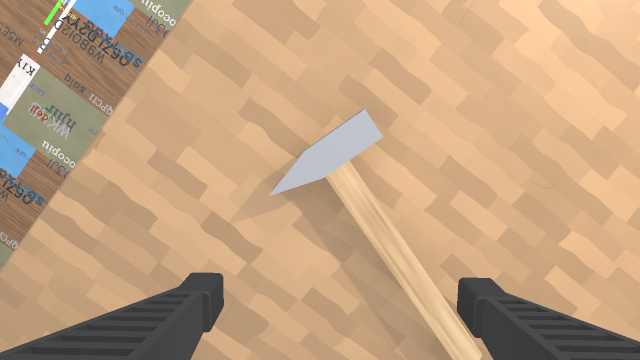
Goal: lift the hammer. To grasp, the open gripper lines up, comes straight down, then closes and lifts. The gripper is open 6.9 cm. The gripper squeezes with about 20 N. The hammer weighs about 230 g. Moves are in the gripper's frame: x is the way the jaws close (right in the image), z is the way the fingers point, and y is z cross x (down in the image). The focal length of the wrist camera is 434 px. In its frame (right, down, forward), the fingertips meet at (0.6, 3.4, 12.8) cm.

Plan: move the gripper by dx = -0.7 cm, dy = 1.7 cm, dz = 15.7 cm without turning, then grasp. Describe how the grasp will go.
A finger hits the hammer on the way in.

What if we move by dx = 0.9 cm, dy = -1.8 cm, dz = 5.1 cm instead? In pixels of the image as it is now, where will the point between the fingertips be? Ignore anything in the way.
(358, 200)
